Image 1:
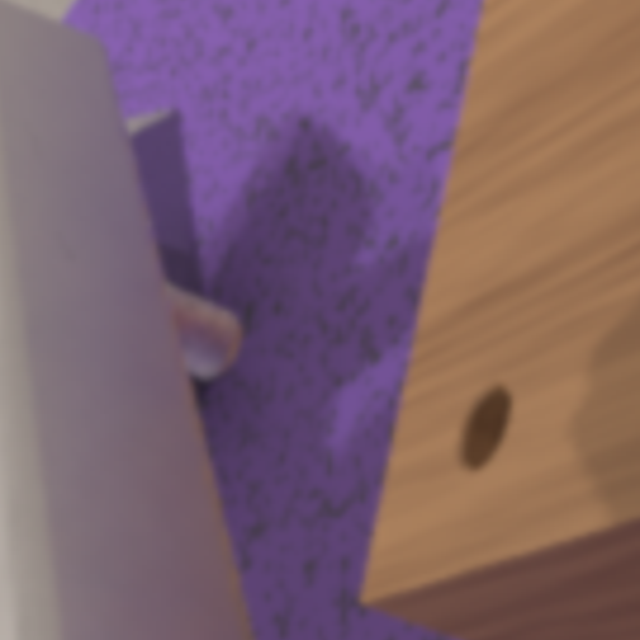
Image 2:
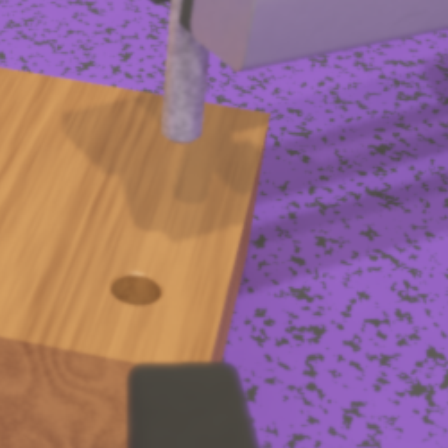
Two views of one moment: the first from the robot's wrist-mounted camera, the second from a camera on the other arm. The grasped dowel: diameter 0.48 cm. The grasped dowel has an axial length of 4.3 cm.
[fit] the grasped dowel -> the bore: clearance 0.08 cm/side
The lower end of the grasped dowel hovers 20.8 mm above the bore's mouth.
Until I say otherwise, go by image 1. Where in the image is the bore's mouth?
x=484, y=426

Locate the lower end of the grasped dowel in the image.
x=228, y=350

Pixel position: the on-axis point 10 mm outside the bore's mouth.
x=359, y=377

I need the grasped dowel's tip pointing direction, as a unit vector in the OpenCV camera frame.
[0.89, 0.40, 0.20]

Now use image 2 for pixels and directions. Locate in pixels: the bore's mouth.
x=136, y=288

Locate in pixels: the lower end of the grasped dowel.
x=180, y=137

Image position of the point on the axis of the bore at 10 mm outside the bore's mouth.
x=143, y=222

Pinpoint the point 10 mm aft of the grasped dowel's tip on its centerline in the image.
x=187, y=58

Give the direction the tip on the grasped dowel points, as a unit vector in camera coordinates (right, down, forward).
[-0.04, 0.80, 0.60]

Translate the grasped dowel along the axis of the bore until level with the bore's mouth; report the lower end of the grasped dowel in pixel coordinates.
x=163, y=279

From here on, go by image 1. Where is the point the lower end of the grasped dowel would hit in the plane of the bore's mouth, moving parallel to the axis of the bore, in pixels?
x=498, y=456

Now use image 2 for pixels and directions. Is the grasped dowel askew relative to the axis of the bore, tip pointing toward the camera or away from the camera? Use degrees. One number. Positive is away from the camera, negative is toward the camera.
-2

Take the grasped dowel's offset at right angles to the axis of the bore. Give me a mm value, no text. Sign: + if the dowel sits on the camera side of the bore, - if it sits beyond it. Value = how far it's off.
-2.4

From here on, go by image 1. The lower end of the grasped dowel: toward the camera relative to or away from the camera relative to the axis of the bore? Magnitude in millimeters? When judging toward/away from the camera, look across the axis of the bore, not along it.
Toward, 3.7 mm
